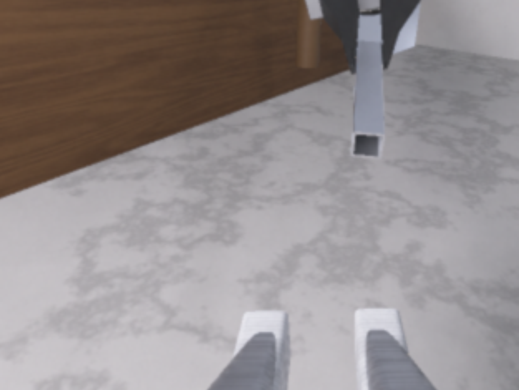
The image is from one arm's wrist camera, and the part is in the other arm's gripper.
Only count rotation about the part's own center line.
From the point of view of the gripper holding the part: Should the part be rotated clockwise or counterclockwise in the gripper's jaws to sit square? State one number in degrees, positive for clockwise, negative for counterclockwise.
15
